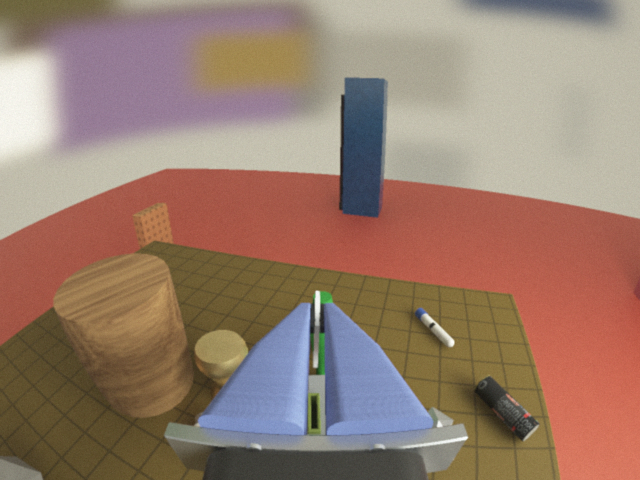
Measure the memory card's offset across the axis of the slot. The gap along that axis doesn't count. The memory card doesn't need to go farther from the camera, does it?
No, it doesn't.
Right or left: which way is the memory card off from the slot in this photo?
It's off to the right.
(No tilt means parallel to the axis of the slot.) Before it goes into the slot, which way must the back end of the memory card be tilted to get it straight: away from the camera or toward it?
The back end must be tilted 7° away from the camera.
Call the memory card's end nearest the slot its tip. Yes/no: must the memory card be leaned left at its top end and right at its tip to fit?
yes
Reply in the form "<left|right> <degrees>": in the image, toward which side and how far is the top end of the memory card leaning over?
right 2
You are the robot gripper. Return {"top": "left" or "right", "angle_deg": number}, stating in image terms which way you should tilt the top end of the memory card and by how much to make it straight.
{"top": "left", "angle_deg": 2}
